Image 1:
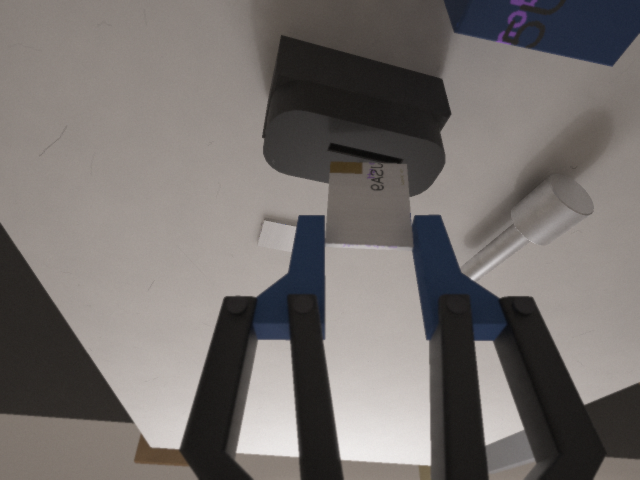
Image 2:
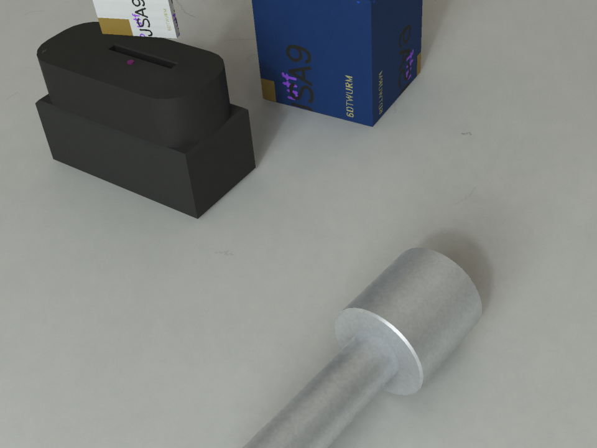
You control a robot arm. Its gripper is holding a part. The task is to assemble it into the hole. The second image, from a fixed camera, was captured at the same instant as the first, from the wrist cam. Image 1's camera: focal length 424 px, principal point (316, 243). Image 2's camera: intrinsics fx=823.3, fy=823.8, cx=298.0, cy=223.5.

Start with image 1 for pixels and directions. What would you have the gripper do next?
Swing the part's rear end 2 degrees to the right, pivoting on its leading end. Turn it 16 degrees clockwise, as seen from its rear end. Shift the part 0.06 cm to the left and 0.12 cm further from the camera. Then slide it straight in.
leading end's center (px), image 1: (368, 164)
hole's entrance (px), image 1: (365, 154)
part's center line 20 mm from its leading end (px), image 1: (368, 213)
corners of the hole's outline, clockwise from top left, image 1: (330, 143), (402, 159), (399, 165), (328, 149)
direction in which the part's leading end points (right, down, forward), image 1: [0.07, -0.81, 0.58]
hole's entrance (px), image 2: (141, 55)
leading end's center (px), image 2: (140, 34)
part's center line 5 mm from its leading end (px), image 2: (136, 18)
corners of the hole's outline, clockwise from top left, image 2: (107, 48), (114, 44), (177, 63), (170, 67)
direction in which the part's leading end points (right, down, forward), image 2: [0.11, 0.75, 0.65]
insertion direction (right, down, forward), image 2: [0.07, 0.76, 0.65]
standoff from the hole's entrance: 0.60 cm
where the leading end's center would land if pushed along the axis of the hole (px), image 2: (144, 53)
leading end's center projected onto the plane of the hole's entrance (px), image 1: (367, 151)
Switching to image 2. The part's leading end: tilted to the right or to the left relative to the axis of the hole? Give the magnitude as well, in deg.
2 degrees right
